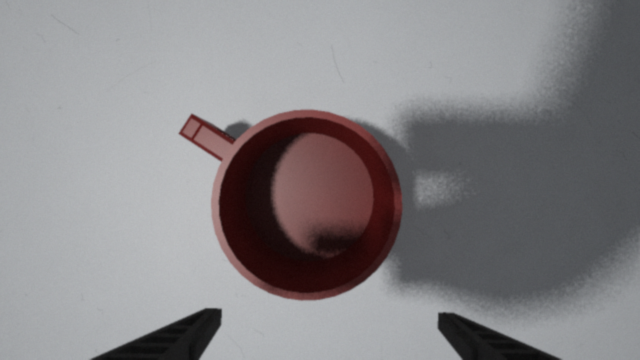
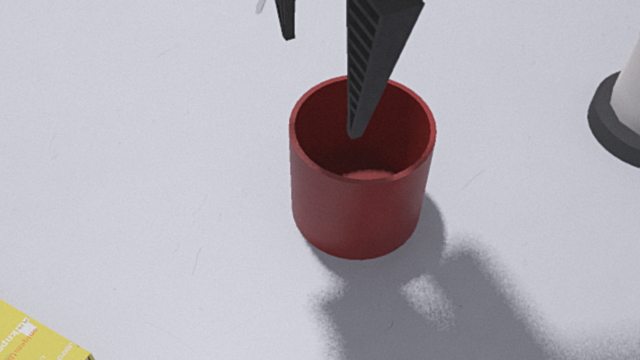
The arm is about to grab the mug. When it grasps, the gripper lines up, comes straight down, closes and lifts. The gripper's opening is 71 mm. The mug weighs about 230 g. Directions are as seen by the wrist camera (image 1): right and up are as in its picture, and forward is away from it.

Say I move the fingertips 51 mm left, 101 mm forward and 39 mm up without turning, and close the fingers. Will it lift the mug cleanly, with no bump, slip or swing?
Yes.

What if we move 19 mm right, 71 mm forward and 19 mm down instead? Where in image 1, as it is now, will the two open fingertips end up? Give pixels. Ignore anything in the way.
(293, 310) and (438, 312)

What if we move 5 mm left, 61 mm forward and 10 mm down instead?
(240, 298) and (392, 301)

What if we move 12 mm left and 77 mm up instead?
(184, 82) and (400, 87)

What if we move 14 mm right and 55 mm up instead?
(264, 147) and (479, 152)

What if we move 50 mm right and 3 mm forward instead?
(372, 314) and (583, 318)
